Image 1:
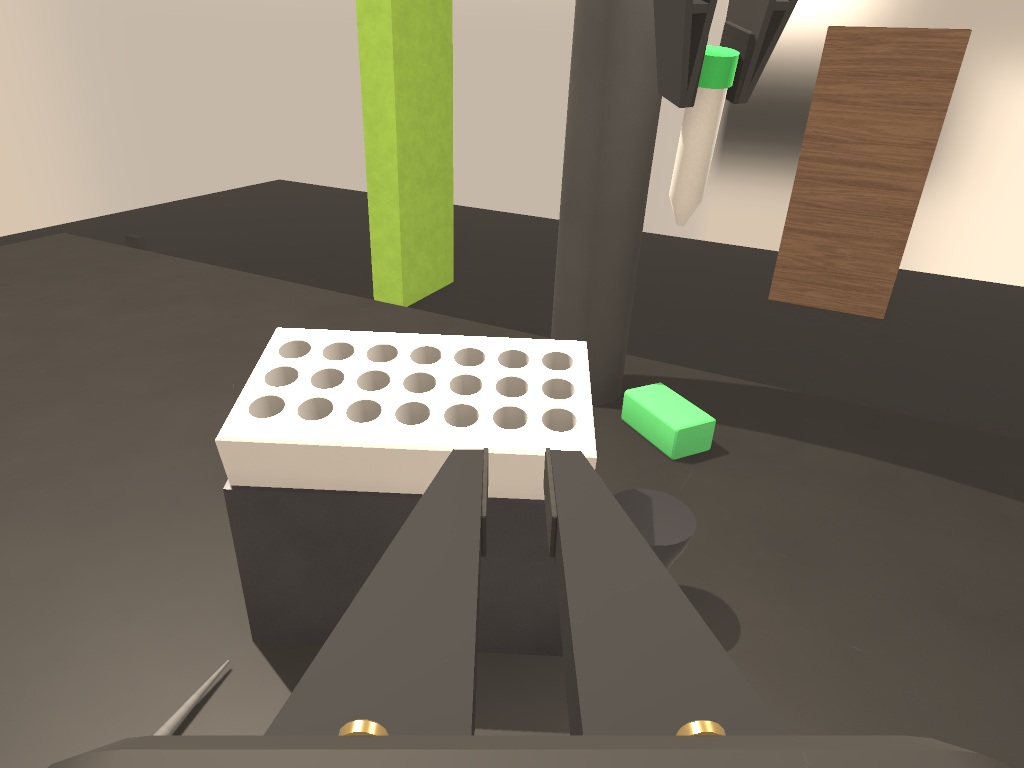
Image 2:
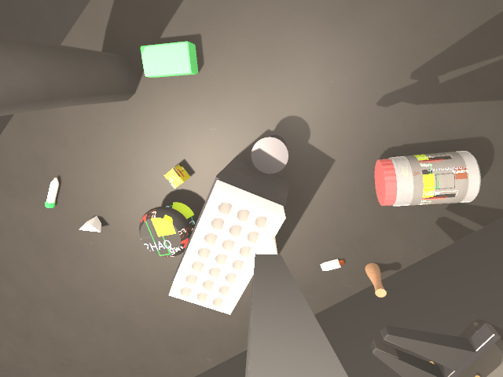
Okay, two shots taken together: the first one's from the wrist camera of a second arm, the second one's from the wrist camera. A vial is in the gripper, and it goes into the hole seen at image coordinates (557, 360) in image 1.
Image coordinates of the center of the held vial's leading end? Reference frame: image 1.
[680, 224]
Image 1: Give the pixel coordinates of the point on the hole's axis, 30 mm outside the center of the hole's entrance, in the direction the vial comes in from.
[562, 304]
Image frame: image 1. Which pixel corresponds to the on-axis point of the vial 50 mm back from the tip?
[710, 76]
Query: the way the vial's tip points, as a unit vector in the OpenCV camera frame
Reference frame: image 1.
[-0.03, 0.78, 0.63]
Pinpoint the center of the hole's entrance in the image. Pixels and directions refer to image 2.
[225, 208]
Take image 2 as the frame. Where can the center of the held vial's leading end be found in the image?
[265, 230]
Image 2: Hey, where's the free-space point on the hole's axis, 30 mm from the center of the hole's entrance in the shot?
[222, 224]
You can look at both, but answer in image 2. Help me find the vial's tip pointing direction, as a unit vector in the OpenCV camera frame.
[0.00, -0.41, 0.91]
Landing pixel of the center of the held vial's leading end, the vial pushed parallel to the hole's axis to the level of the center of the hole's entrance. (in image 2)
[261, 185]
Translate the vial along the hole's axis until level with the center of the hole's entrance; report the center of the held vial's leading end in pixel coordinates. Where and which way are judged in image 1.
[645, 395]
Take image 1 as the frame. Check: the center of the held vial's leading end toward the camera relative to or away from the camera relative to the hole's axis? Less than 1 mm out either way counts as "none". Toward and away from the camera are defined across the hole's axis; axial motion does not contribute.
Toward
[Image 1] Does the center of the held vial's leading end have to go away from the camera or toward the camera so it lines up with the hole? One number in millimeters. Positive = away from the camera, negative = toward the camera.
16
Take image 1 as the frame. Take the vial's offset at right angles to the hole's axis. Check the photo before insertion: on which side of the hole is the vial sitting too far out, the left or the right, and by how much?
The right, 41 mm
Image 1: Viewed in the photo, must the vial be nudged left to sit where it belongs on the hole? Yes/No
Yes
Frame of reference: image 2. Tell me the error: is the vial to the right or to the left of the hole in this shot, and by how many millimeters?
To the right, 35 millimeters
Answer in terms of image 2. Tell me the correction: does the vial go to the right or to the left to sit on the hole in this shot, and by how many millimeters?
To the left, 35 millimeters
